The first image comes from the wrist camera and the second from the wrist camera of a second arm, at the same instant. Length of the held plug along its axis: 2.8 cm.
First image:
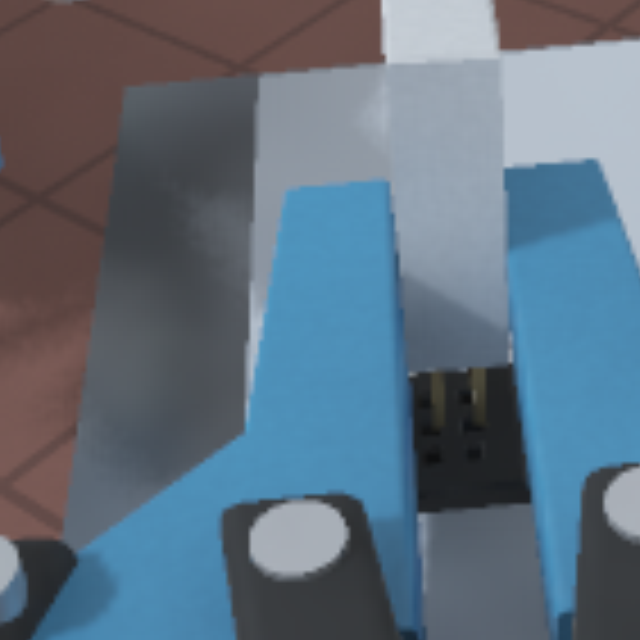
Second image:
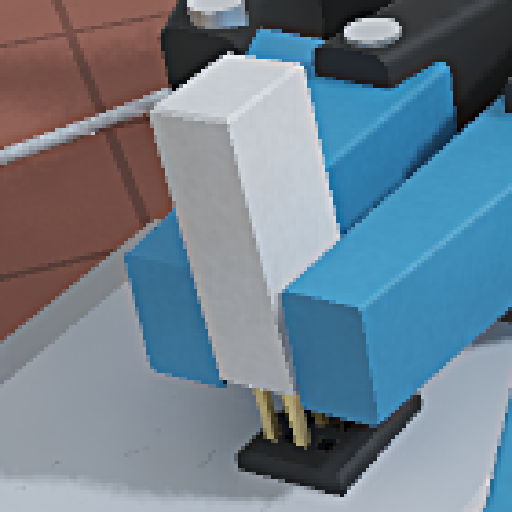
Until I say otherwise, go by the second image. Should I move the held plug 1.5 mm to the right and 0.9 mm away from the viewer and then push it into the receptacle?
Yes. It's already straight, so go ahead.
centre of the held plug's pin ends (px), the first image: (457, 394)
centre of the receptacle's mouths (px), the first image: (451, 425)
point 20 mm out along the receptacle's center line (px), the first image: (424, 167)
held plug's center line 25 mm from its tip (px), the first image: (440, 57)
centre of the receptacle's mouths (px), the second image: (329, 419)
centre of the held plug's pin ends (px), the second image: (307, 419)
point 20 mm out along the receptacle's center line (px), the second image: (284, 191)
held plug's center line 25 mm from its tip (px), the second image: (235, 121)
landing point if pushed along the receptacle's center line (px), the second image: (310, 431)
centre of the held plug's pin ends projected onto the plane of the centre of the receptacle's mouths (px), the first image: (458, 407)
